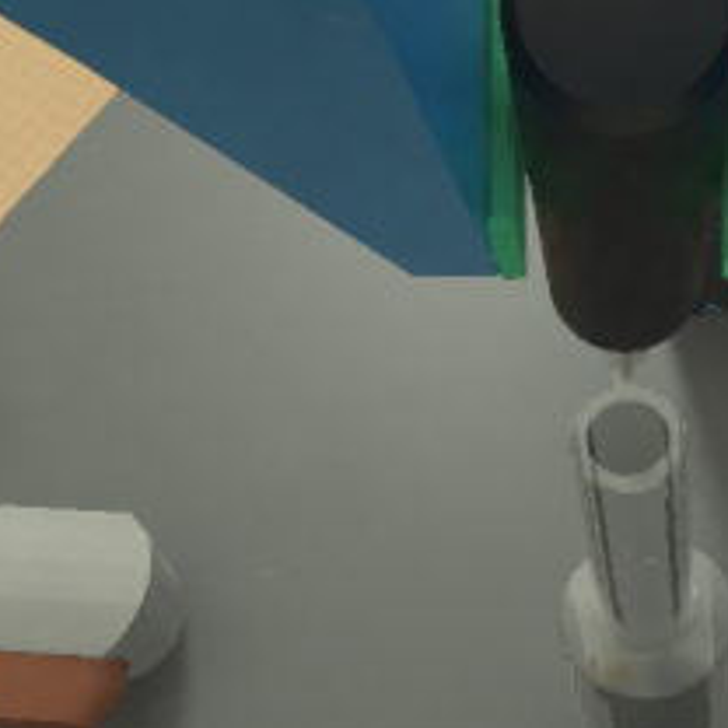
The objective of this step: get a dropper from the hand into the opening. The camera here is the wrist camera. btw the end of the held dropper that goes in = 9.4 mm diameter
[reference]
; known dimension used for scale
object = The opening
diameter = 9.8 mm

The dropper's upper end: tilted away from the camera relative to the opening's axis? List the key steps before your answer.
Tip at (624, 381)
50 mm back along its center line: (624, 278)
If it were straight, that would be at (594, 96)
The difference has a component of 164.0 px toward the camera
At about 9.6 px/mm, that's 164.0 / 9.6 = 17.1 mm
Its upper end leans asin(17.1 / 50) = 20° that way, so its tip points away from the camera
Answer: no

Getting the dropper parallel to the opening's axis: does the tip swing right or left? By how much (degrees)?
1° right

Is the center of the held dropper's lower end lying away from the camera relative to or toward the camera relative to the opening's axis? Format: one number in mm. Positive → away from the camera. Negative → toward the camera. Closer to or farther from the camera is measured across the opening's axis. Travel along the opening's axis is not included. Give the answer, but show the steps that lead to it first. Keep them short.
Tip at (624, 381), opening at (627, 437)
Gap along the axis ≈ 3.0 mm
Pushed straight in, it lands at (626, 394)
Its miss has a component of 43.3 px away from the camera
Scale that way ≈ 7.59 px/mm
Offset = 43.3 / 7.59 = 5.7 mm
Answer: +5.7
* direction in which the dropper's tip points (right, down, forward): [0.03, -0.03, 1.00]
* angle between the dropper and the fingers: 0°
